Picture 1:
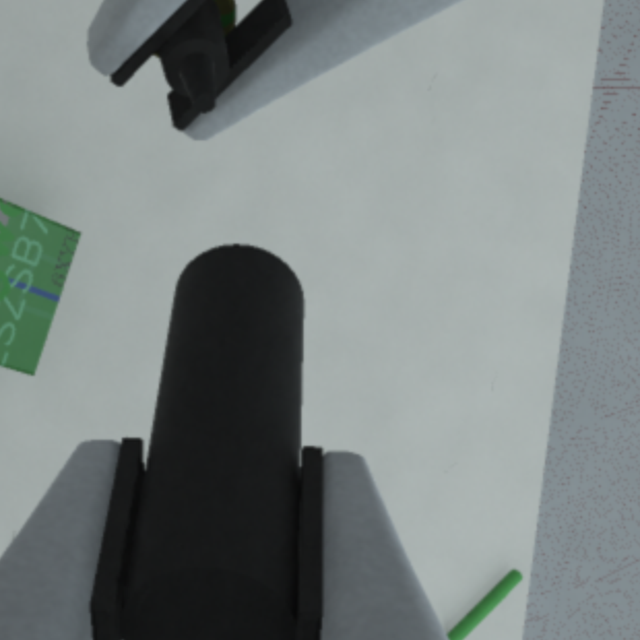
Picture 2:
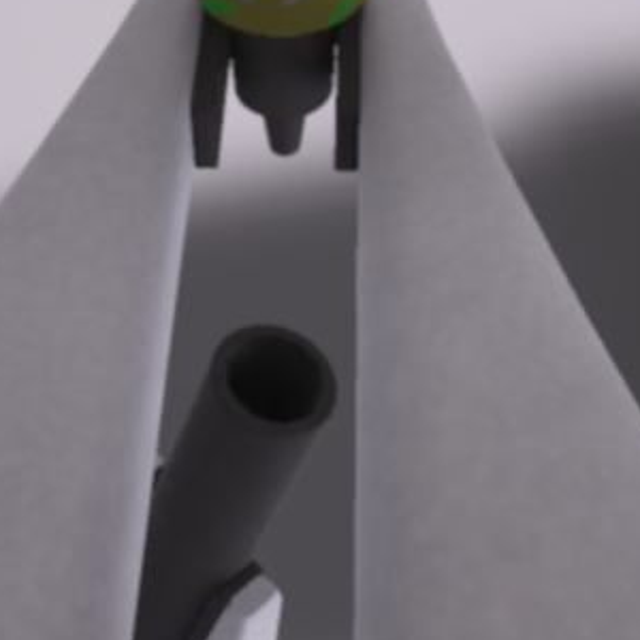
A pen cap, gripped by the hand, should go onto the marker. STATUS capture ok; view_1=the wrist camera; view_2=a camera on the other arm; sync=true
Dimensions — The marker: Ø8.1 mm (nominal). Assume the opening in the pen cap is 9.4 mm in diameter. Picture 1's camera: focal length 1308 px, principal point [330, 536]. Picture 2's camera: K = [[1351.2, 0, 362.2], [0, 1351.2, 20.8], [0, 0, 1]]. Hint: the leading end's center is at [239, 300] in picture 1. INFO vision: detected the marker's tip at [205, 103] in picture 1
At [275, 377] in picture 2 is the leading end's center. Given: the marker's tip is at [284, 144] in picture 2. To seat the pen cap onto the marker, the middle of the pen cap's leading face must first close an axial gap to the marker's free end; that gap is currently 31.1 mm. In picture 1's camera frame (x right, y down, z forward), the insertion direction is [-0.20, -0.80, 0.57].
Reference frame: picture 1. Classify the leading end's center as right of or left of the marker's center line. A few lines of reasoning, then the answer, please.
Leading end at [239, 300], marker at [205, 103]
Gap along the axis ≈ 31.1 mm
Pushed straight on, it lands at [193, 100]
Its miss has a component of 10.3 px left
Scale that way ≈ 9.27 px/mm
Offset = 10.3 / 9.27 = 1.1 mm
So: Left
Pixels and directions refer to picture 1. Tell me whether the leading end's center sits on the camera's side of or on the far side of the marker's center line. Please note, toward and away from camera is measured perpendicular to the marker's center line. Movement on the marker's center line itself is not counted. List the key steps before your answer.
Picture 1: leading end at [239, 300], marker at [205, 103]
Picture 2: leading end at [275, 377], marker at [284, 144]
Let g be the gap along the axis, d the offset away from picture 1's camera, and s the offset to the right in picture 1
s ≈ -1.1 mm
In picture 1 it looks 17.8 mm out along the axis: 0.59 g + 0.81 d + 0.01 s = 17.8
In picture 2 it looks 21.3 mm out along the axis: 0.7 g - 0.39 d + 0.61 s = 21.3
Solving: g = 31.0 mm, d = -0.6 mm
So: Camera's side
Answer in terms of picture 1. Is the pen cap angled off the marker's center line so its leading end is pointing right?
Yes
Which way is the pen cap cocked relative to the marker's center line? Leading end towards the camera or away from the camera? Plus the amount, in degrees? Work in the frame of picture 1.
14° away
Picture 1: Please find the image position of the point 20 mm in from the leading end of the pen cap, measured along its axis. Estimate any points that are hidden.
[227, 427]
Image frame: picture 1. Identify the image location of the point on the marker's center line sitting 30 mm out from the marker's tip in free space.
[250, 295]
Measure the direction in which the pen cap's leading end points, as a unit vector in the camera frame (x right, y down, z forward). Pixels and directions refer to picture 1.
[0.00, -0.66, 0.75]
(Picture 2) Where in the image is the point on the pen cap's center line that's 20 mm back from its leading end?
[220, 489]
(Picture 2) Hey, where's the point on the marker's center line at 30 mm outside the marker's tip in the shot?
[288, 375]
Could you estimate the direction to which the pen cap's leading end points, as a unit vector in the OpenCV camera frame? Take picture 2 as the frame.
[0.32, -0.73, -0.61]
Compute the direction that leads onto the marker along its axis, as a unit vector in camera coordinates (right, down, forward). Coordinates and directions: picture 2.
[0.03, -0.76, -0.65]
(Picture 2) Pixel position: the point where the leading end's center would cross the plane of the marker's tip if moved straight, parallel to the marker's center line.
[268, 139]
